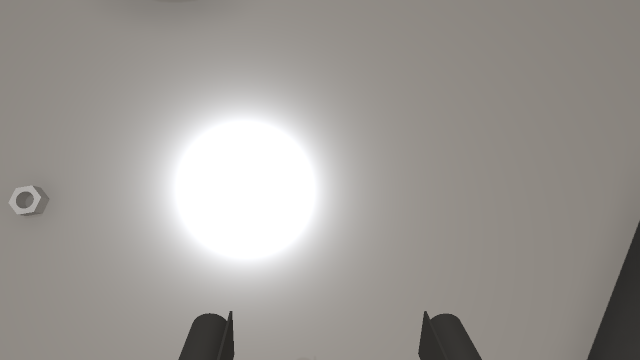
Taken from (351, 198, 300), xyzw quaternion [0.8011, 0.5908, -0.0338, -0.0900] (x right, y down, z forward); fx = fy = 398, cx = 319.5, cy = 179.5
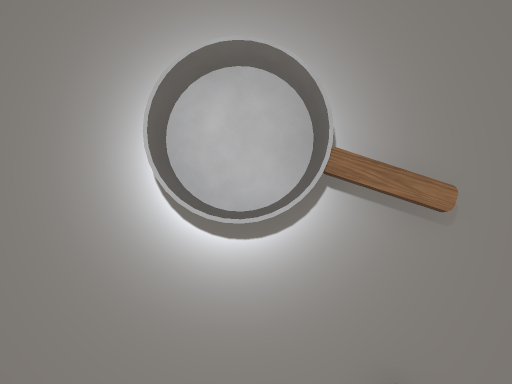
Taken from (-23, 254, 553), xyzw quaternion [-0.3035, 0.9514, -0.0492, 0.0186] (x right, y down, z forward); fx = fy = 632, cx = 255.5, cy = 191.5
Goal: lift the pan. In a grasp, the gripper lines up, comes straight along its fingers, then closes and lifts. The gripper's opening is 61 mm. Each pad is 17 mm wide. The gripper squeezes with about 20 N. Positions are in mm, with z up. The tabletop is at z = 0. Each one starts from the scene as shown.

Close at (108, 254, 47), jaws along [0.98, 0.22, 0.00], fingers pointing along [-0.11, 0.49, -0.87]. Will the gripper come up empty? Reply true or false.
true

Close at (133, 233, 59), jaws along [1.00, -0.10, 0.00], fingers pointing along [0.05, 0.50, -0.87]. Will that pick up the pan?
No.

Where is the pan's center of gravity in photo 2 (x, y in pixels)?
(247, 137)
